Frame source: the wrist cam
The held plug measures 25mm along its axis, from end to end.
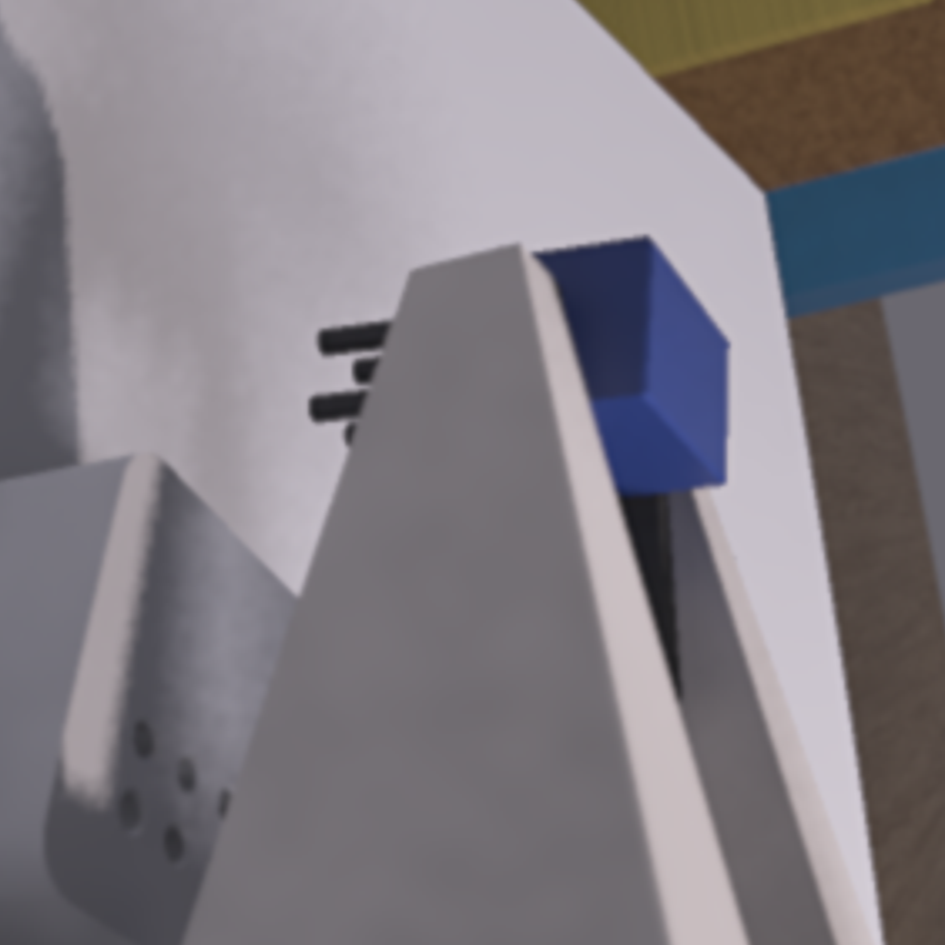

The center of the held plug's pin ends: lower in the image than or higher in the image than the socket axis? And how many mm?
25.5 mm higher
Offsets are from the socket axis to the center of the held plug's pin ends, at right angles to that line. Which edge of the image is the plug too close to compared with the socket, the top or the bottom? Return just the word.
top
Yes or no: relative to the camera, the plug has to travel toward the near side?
Yes
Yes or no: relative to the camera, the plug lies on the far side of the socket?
Yes
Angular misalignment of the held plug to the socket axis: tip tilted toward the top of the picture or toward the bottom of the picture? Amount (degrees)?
6° up
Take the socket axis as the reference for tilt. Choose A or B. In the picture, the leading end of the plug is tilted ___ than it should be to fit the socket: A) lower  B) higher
B
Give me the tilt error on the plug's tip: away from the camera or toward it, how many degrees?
Away from the camera, 2°
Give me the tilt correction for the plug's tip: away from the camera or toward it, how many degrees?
Toward the camera, 2°
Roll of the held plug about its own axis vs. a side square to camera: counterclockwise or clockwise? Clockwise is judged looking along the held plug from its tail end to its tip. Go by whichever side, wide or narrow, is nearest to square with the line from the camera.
Clockwise
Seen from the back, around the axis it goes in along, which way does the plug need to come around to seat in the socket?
Clockwise
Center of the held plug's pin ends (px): (354, 404)
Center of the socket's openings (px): (184, 809)
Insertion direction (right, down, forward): [-0.92, 0.24, 0.32]
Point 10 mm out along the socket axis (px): (317, 796)
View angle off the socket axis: 56°
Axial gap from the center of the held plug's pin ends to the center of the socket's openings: 9.0 mm
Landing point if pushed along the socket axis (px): (248, 427)
